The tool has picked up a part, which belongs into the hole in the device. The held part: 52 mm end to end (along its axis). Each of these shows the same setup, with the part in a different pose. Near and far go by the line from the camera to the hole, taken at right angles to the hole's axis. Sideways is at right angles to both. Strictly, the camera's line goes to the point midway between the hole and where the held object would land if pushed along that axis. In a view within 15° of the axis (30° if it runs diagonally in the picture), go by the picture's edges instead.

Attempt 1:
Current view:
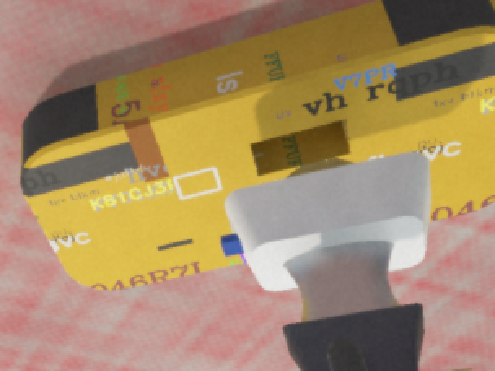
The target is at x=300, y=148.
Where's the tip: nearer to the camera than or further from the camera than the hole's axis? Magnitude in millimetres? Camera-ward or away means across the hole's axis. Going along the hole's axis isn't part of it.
Nearer, 0.5 mm
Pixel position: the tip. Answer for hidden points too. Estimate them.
x=319, y=166

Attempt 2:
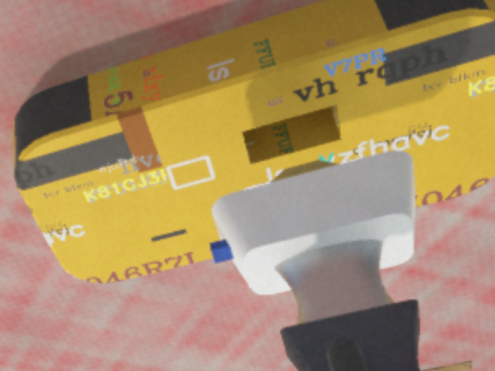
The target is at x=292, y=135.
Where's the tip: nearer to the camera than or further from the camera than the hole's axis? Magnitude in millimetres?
0.0 mm
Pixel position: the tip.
x=302, y=169

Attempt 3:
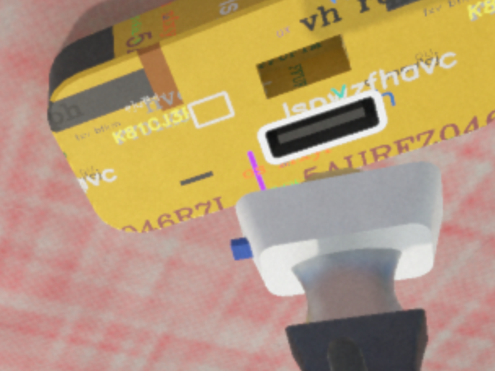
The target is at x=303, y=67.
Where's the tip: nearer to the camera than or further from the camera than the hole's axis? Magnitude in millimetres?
Further, 3.6 mm
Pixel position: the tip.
x=332, y=175

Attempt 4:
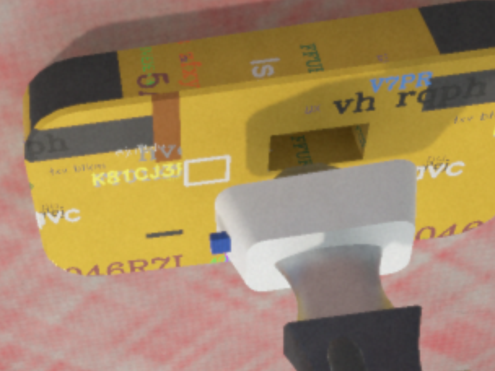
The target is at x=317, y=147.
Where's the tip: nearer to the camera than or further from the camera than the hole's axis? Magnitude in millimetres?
Further, 0.9 mm
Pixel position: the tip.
x=302, y=170

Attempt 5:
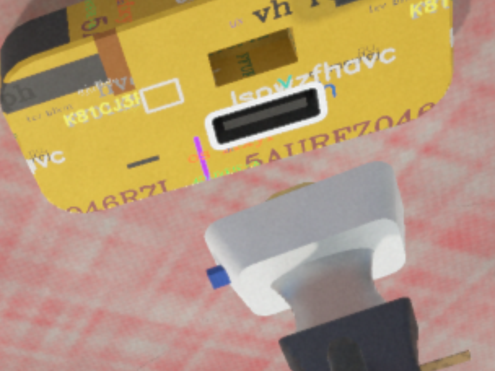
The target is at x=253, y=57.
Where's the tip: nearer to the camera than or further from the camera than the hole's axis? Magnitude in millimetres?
Further, 5.7 mm
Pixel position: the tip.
x=290, y=193

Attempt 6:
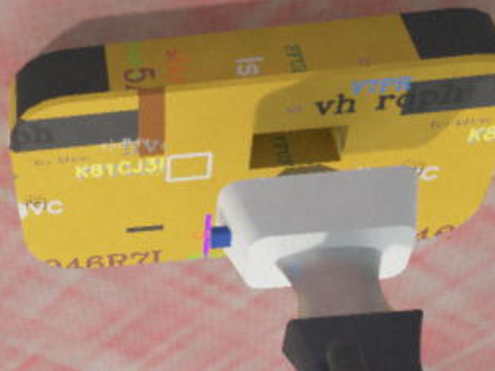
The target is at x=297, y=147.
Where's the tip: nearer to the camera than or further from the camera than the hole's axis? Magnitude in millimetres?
Further, 0.6 mm
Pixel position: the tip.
x=302, y=171
